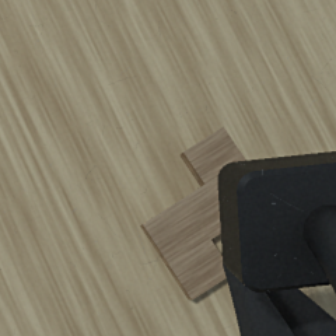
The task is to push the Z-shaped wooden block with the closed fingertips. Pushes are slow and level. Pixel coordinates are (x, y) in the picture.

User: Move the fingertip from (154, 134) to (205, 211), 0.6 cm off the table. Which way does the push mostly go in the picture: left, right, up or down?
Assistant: down

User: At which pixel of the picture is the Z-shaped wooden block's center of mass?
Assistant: (205, 212)

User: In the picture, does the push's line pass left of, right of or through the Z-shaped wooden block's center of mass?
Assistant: Through it

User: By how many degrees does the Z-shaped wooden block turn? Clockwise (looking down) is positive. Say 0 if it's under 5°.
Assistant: 0
